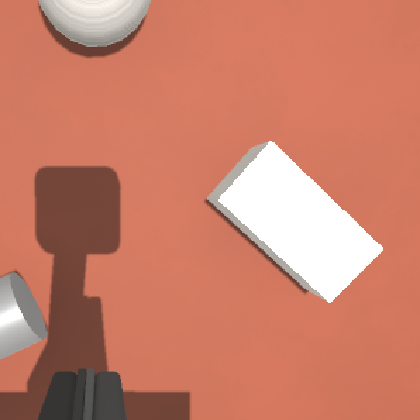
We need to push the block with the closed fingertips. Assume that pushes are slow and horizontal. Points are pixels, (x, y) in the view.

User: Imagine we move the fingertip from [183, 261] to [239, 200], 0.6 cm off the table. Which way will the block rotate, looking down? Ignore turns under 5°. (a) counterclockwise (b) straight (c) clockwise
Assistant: c
